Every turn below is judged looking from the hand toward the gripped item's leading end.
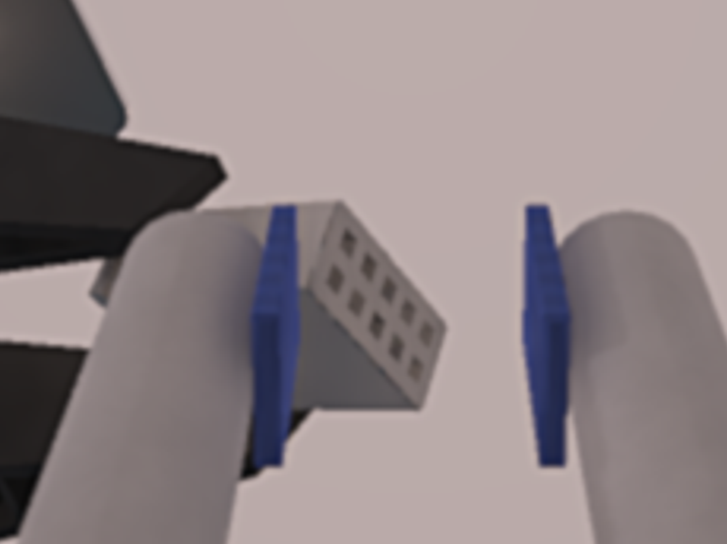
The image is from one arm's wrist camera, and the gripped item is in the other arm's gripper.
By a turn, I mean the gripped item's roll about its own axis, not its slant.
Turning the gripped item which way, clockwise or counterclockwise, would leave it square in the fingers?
Counterclockwise

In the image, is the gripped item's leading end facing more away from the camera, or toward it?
Toward
